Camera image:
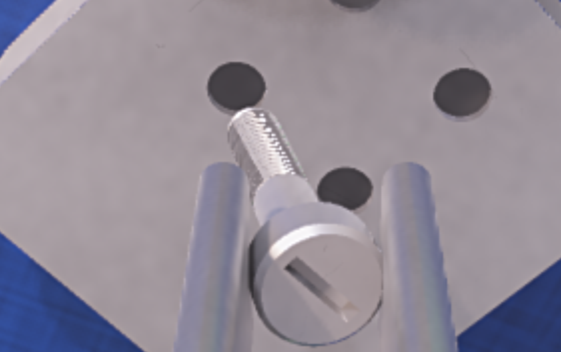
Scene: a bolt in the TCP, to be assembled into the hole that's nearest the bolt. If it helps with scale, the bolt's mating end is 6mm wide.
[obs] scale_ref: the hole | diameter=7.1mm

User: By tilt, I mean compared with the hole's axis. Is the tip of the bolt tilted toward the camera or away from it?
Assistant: away
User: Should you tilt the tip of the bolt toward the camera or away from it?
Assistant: toward
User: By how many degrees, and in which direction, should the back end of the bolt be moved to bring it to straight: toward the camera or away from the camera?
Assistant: 5°, away from the camera
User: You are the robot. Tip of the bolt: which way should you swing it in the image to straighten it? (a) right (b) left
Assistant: a
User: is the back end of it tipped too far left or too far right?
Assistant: right
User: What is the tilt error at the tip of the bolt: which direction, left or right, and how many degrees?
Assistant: Left, 11°
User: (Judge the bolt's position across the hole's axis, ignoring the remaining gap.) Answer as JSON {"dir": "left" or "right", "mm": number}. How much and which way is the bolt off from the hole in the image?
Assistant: {"dir": "right", "mm": 2.4}
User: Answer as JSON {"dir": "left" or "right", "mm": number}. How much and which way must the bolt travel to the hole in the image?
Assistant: {"dir": "left", "mm": 2.4}
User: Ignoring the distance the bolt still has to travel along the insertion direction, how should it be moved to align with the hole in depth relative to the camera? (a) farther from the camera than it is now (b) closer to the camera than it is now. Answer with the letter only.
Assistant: a
